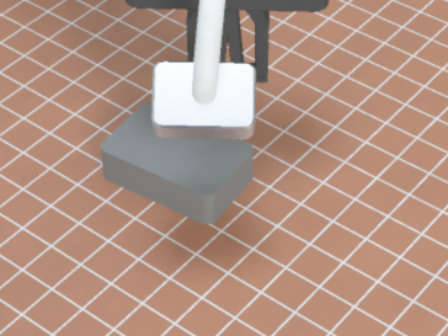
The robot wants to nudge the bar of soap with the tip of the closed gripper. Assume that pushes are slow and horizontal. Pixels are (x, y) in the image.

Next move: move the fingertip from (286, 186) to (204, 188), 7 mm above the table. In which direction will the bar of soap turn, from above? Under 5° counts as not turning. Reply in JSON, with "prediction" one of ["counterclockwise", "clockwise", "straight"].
{"prediction": "clockwise"}
